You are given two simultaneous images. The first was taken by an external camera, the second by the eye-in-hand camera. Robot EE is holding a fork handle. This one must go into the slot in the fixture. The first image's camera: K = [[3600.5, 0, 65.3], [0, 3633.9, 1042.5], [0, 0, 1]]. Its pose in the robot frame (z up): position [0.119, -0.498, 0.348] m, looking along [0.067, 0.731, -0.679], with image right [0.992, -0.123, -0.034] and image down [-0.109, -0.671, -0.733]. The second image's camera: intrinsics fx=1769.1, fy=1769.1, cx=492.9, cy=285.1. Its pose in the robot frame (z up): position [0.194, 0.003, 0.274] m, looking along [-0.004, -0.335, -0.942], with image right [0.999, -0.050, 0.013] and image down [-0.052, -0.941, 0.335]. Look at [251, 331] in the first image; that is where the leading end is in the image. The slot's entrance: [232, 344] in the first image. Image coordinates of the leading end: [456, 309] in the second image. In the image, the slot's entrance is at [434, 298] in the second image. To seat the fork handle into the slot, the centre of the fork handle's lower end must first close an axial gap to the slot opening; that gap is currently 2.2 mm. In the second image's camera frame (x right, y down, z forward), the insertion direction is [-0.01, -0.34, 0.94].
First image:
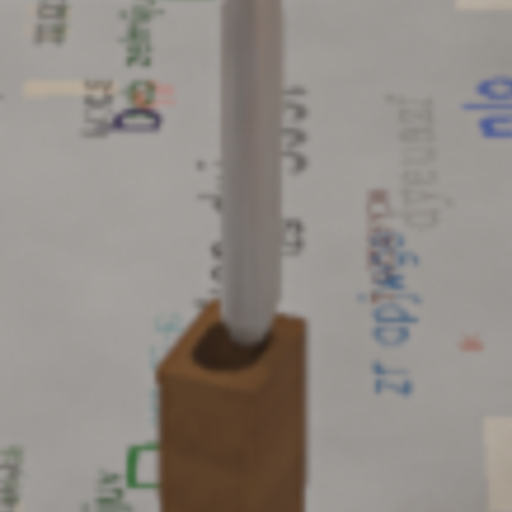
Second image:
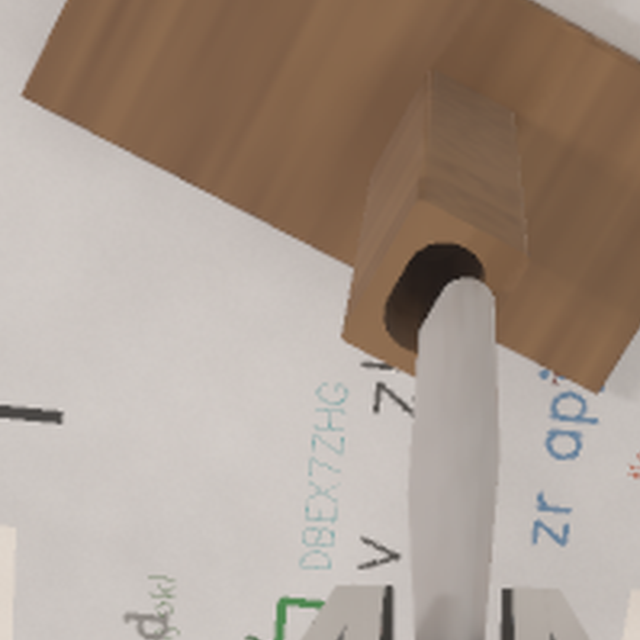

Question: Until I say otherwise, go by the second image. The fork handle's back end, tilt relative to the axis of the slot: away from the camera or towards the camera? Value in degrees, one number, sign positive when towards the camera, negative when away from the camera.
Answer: 0.0
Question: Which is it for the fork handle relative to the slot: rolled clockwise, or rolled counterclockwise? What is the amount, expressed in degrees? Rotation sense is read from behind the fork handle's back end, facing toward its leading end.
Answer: 0.0°
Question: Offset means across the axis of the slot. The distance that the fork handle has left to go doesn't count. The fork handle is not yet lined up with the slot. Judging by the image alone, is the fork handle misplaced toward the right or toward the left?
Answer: Toward the right
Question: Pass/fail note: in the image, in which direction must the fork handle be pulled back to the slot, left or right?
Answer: Left
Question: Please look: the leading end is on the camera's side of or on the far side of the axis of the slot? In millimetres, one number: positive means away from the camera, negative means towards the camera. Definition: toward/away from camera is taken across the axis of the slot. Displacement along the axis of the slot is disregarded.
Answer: 0.4
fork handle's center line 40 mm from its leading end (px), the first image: [252, 66]
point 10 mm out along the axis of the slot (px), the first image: [232, 281]
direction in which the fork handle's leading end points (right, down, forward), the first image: [0.03, 0.73, 0.68]
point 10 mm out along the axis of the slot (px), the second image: [433, 328]
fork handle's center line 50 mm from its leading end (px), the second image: [453, 499]
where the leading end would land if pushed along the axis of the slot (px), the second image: [456, 302]
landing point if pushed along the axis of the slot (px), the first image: [251, 345]
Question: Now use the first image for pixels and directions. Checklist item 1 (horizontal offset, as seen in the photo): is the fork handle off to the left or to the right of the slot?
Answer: Right
